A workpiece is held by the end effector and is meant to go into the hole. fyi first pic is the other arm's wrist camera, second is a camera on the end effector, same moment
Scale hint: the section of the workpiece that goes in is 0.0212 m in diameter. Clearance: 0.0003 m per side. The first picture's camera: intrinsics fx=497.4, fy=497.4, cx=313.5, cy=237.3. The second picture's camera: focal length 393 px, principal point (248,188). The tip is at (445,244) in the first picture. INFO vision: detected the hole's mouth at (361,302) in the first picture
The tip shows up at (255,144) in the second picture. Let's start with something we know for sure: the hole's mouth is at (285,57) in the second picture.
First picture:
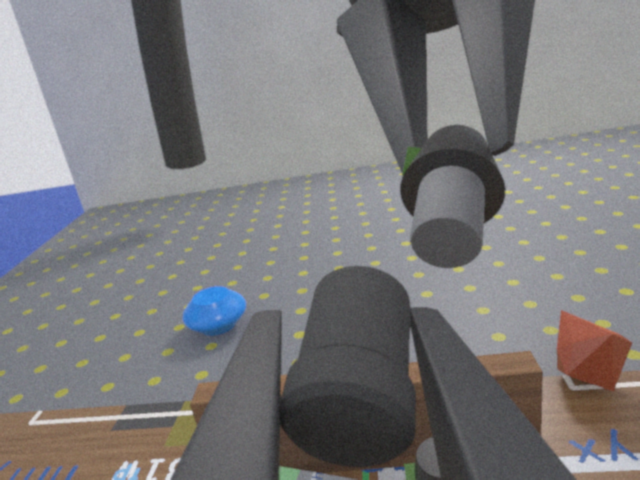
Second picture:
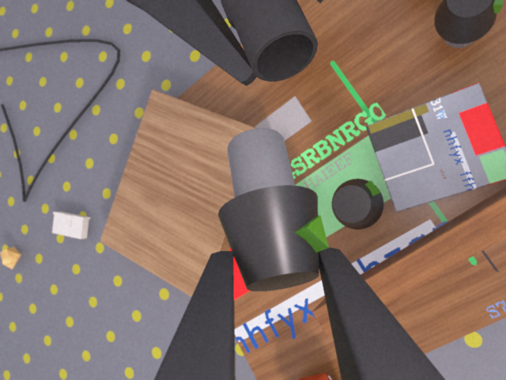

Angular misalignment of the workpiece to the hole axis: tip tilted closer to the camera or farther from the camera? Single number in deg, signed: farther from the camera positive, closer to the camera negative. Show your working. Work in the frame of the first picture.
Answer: Tip at (445,244)
50 mm back along its center line: (455,153)
If it were straight, that would be at (439,164)
The difference has a component of 12.0 px closer to the camera
At about 2.43 px/mm, that's 12.0 / 2.43 = 4.9 mm
Its back end leans asin(4.9 / 50) = 6° that way, so its tip points farther from the camera
Final answer: 6
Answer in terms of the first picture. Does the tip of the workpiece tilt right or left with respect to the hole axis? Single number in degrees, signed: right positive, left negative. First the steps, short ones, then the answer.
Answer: Tip at (445,244)
50 mm back along its center line: (455,153)
If it were straight, that would be at (439,164)
The difference has a component of 14.7 px right
At about 2.77 px/mm, that's 14.7 / 2.77 = 5.3 mm
Its back end leans asin(5.3 / 50) = 6° that way, so its tip points left
Final answer: -6
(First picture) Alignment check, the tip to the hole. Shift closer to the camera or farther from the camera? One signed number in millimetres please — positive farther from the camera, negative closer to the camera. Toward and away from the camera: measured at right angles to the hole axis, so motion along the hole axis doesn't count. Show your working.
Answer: The first picture: tip at (445,244), hole at (361,302)
The second picture: tip at (255,144), hole at (285,57)
Let g be the gap along the axis, d the offset away from the first picture's camera, and s the offset to the right in the first picture
s ≈ 22.7 mm
In the first picture it looks 20.5 mm out along the axis: 0.69 g - 0.72 d + 0.09 s = 20.5
In the second picture it looks 22.2 mm out along the axis: 0.79 g + 0.6 d + 0.16 s = 22.2
Solving: g = 24.9 mm, d = -1.8 mm
Final answer: 1.8
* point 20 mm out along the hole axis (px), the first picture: (367,256)
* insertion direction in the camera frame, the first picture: [-0.17, 0.59, -0.79]
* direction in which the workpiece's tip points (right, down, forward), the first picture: [-0.26, 0.66, -0.71]
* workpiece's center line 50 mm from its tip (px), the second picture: (282,279)
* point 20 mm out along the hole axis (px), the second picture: (304,100)
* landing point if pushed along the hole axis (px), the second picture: (235,91)
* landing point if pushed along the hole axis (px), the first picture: (449,302)
